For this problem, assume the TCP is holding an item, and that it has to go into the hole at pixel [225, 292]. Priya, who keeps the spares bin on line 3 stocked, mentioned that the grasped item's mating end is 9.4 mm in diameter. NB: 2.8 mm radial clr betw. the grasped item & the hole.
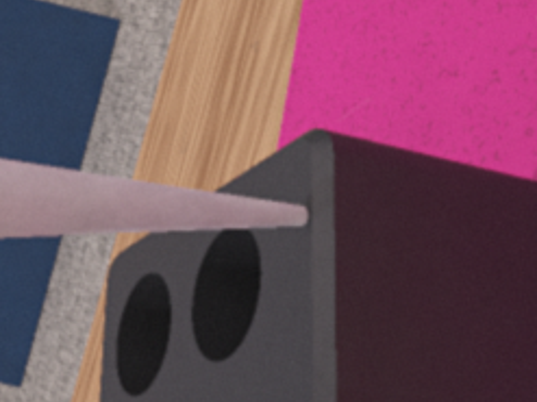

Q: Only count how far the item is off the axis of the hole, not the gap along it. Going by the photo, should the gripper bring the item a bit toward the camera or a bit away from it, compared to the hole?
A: A bit away from the camera, 12.9 mm.

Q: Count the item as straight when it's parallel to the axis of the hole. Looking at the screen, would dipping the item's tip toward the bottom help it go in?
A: Yes

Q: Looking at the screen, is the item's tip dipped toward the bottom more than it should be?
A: No

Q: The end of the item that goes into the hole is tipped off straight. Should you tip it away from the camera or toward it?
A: toward

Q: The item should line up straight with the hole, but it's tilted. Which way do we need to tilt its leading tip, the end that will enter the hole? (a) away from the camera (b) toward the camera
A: b

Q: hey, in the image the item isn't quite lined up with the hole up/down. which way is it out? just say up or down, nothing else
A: up
